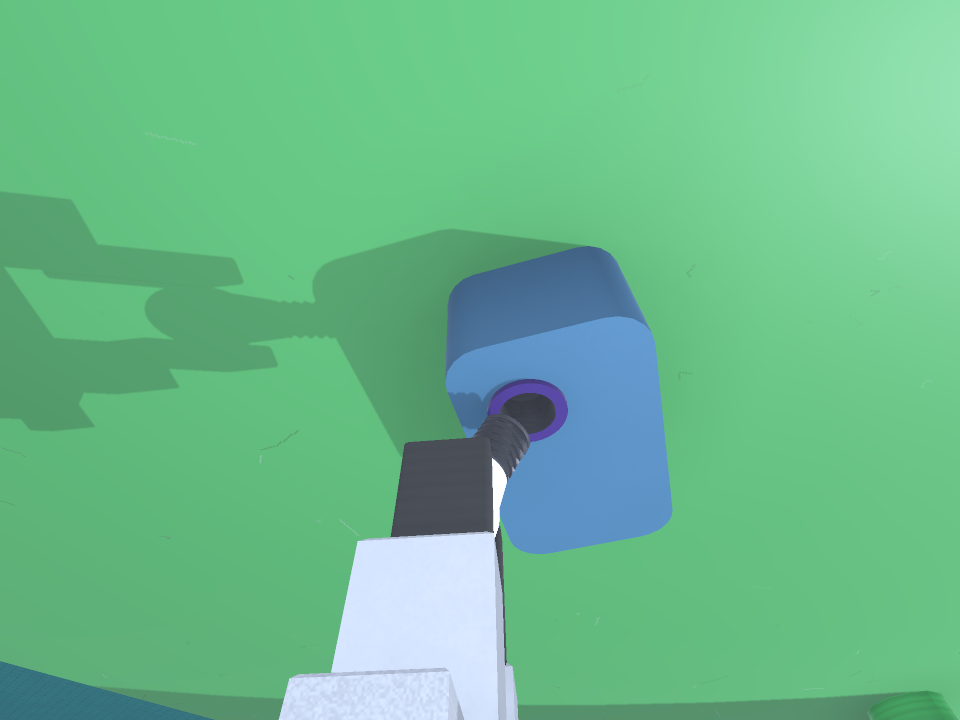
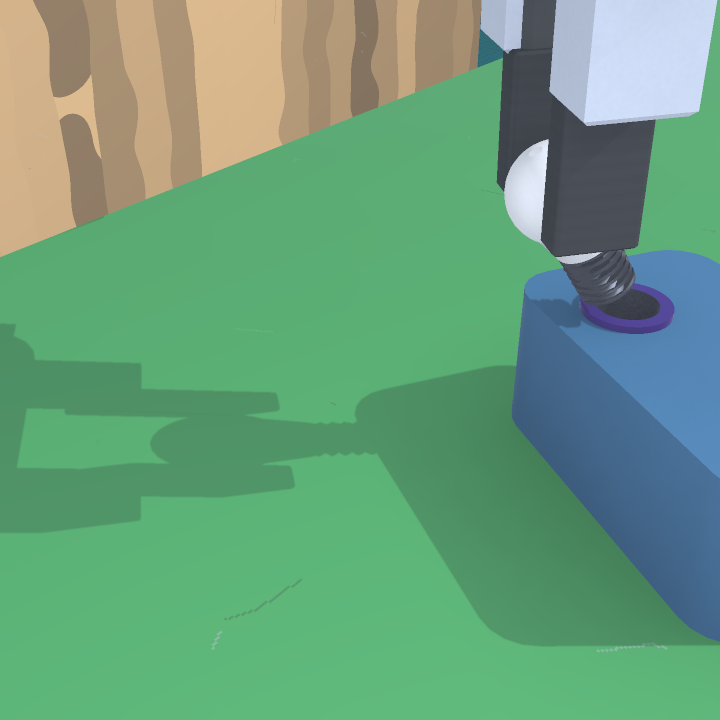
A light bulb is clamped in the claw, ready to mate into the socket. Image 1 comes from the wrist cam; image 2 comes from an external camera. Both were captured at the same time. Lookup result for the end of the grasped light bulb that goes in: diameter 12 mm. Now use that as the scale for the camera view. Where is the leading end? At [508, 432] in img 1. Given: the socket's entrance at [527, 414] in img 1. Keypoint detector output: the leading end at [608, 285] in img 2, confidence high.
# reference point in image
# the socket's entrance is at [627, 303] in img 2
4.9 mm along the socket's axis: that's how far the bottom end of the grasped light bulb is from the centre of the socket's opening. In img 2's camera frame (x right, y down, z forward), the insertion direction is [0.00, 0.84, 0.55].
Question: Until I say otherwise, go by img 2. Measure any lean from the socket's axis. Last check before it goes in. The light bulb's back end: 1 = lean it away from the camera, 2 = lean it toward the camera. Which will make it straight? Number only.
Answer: 1
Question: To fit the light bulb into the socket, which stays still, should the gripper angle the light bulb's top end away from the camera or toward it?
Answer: Angle the top end 16 degrees away from the camera.
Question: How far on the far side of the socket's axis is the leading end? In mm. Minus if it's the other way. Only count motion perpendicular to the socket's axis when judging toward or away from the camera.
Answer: -2.7
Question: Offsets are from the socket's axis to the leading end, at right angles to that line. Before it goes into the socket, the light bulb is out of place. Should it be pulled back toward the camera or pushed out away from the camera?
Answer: Pushed out
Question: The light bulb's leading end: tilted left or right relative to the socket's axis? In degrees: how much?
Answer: 28° right
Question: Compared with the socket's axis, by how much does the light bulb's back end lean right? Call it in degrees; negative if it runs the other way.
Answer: -28
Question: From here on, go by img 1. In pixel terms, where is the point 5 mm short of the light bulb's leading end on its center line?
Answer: [497, 447]
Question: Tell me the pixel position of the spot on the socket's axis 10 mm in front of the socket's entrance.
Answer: [532, 445]
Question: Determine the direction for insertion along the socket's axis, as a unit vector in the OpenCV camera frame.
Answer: [-0.03, -0.61, 0.79]
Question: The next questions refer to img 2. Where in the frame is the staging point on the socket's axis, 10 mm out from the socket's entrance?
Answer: [634, 259]
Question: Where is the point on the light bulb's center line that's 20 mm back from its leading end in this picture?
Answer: [567, 210]
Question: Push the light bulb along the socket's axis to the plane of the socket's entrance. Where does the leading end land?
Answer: [604, 307]
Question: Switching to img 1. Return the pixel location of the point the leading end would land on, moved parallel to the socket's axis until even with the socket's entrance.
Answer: [506, 417]
